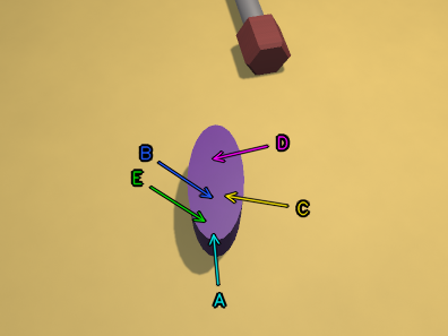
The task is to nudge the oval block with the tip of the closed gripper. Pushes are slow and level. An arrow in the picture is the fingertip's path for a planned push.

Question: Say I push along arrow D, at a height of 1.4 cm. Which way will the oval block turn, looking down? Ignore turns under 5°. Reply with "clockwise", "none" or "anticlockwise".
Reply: anticlockwise
